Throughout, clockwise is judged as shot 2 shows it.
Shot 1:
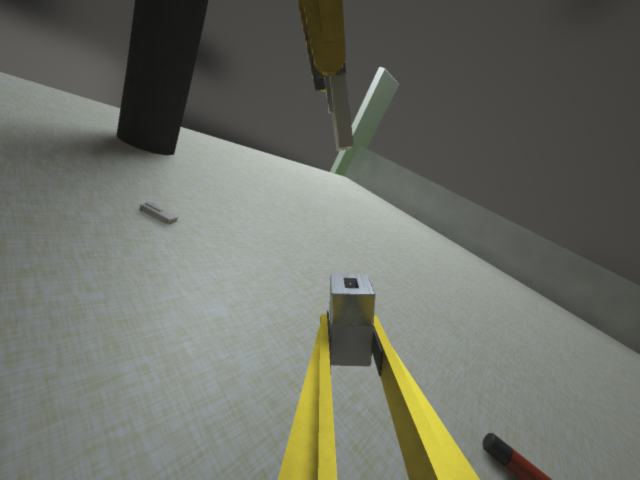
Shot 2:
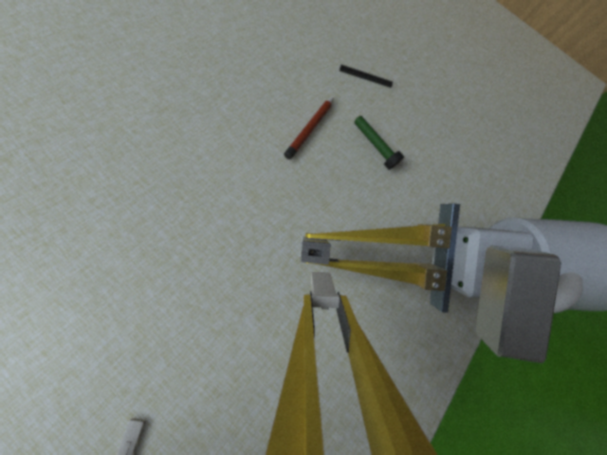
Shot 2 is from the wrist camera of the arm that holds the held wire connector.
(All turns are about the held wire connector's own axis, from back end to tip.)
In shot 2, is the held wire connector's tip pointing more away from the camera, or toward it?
Away
